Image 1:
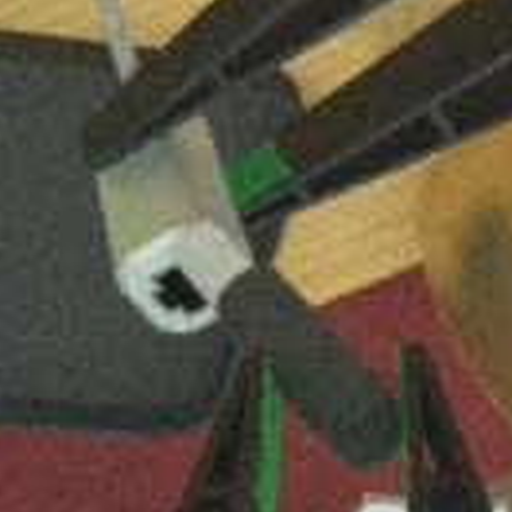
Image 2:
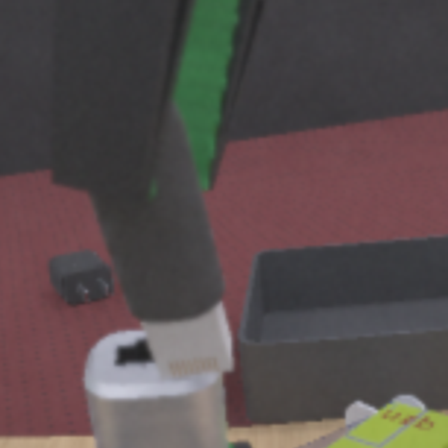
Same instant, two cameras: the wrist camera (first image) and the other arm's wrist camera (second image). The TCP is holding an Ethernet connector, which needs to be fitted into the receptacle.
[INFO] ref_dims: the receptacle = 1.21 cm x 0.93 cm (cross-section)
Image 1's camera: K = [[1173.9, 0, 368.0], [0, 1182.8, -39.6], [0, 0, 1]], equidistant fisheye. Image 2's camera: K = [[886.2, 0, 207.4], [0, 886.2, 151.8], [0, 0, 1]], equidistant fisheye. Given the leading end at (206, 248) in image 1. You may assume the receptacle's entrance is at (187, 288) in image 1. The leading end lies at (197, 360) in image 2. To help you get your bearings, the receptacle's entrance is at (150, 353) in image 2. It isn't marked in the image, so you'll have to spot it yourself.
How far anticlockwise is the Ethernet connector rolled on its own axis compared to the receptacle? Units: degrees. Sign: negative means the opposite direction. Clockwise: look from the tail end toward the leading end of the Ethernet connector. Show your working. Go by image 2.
Across its leading end, its midline runs from (162, 365) to (232, 355)
Matched to the receptacle, that would run from (162, 367) to (232, 354)
So it's rolled about 4° clockwise
So: -4
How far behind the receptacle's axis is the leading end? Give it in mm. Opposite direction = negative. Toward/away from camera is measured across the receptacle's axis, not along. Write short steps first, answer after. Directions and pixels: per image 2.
Image 2: leading end at (197, 360), receptacle at (150, 353)
Image 1: leading end at (206, 248), receptacle at (187, 288)
Let g be the gap along the axis, d the offset away from image 2's camera, and s the offset to the right in image 2
s ≈ 7.7 mm
In image 2 it looks -2.1 mm out along the axis: 0.87 g + 0.5 d - 0.01 s = -2.1
In image 1 it looks 4.8 mm across the axis (right is positive): -0.91 d - 0.4 s = 4.8
Solving: g = 2.7 mm, d = -8.7 mm
So: -8.7
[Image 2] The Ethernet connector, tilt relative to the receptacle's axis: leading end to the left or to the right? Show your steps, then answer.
Leading end at (197, 360)
30 mm back along its center line: (153, 219)
If it were straight, that would be at (180, 187)
The difference has a component of 29.9 px to the left
At about 6.88 px/mm, that's 29.9 / 6.88 = 4.3 mm
Its tail end leans asin(4.3 / 30) = 8° that way, so its leading end points to the right
So: right
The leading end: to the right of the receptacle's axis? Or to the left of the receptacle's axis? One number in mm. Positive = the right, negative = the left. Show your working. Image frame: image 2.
Leading end at (197, 360), receptacle at (150, 353)
Gap along the axis ≈ 2.6 mm
Pushed straight in, it lands at (198, 374)
Its miss has a component of 45.7 px to the right
Scale that way ≈ 5.95 px/mm
Offset = 45.7 / 5.95 = 7.7 mm
So: +7.7
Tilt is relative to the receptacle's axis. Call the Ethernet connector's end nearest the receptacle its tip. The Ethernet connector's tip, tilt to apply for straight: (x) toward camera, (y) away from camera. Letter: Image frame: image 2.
x
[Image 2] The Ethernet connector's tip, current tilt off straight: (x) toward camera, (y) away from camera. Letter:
y
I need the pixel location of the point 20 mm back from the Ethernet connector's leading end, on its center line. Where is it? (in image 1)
(268, 318)
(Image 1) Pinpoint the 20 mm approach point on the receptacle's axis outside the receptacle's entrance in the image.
(211, 370)
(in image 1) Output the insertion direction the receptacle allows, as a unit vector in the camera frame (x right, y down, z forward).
[-0.30, -0.46, 0.84]
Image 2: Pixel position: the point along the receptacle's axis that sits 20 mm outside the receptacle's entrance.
(137, 247)
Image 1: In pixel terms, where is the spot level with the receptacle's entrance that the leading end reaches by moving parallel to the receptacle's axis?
(203, 238)
